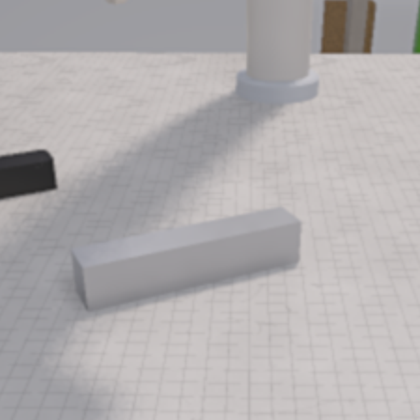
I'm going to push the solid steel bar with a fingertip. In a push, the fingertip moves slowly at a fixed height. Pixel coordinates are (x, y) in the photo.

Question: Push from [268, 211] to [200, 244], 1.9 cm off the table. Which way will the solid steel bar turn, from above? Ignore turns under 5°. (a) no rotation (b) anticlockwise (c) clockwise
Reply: c
